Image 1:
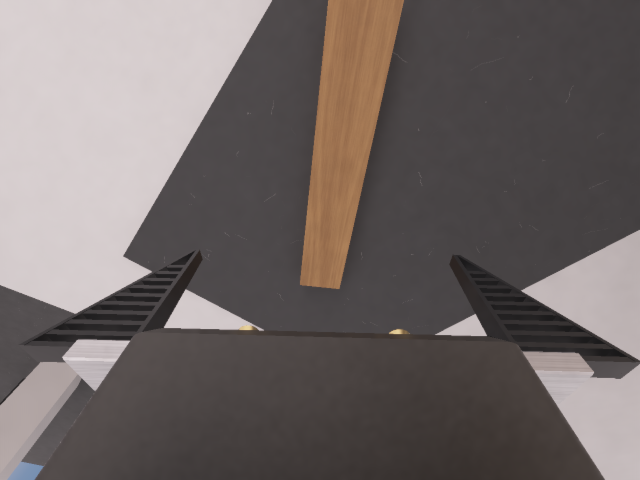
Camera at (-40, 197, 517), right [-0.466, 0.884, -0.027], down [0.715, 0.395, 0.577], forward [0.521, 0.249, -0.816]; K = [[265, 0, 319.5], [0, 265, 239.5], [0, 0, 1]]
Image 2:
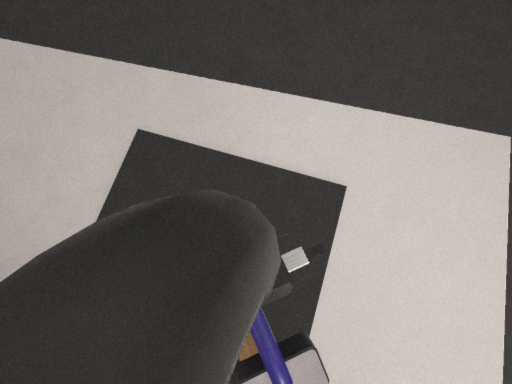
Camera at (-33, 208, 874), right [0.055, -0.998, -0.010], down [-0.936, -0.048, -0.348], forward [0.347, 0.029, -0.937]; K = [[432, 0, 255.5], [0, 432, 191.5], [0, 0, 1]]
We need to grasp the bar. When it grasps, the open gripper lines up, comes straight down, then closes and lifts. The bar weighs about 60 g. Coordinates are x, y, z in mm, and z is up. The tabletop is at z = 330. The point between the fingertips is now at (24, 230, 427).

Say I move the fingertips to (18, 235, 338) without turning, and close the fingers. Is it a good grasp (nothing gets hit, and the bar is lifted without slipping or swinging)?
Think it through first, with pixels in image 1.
Open fingertips: (259, 173) and (413, 175)
Their height above the table: 8 mm
Way in: clear.
The fingers overlap it by 6 mm from their tips.
Width at the pads: 36 mm
Once gripped, the pads press on it about 5° from head-on.
Weight: about 60 g
Center of mass: (335, 181), 6 mm horizontally from the middle of where it's gripped
The pads can hold that.
Answer: Yes.

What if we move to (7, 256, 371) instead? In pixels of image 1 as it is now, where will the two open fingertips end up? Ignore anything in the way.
(286, 192) and (468, 195)

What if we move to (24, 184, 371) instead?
(158, 161) and (349, 163)

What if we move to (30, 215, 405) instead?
(184, 224) and (400, 228)

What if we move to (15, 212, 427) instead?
(160, 223) and (430, 227)
